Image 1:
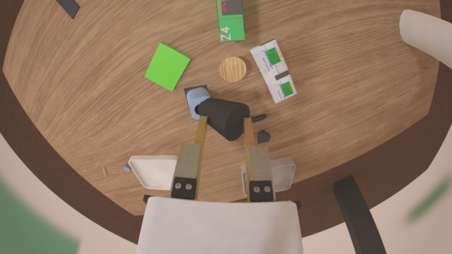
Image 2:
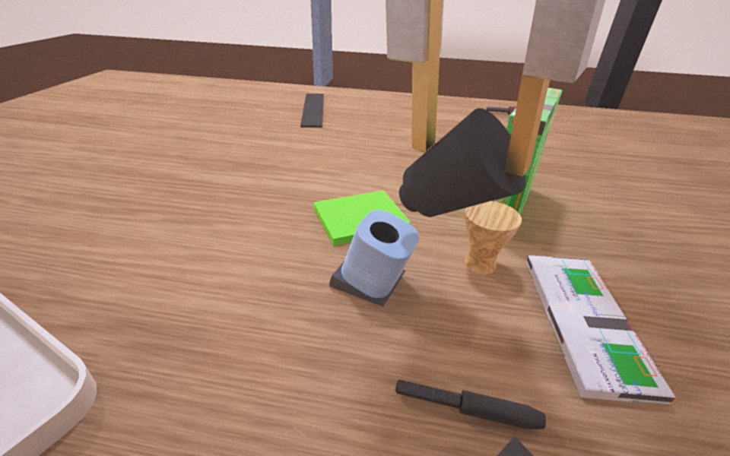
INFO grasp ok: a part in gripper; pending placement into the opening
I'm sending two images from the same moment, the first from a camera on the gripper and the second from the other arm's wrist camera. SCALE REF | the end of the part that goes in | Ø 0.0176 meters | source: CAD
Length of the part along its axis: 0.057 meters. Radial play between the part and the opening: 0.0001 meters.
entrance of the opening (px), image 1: (200, 109)
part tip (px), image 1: (203, 106)
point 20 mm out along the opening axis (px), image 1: (203, 116)
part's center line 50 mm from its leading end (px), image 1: (233, 120)
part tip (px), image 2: (409, 198)
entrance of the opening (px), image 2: (384, 232)
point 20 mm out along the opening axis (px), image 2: (396, 206)
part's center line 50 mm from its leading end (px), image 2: (486, 157)
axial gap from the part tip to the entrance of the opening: 19.6 mm
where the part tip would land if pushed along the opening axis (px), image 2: (397, 223)
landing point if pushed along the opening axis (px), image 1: (200, 100)
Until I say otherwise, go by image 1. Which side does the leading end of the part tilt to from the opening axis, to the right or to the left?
left
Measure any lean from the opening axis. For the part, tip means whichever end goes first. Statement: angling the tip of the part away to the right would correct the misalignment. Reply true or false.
true
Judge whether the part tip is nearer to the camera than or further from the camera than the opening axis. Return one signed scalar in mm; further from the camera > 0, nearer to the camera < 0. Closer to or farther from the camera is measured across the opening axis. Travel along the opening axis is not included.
-12.9
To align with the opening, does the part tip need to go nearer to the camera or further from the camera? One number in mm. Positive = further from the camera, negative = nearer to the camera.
12.9
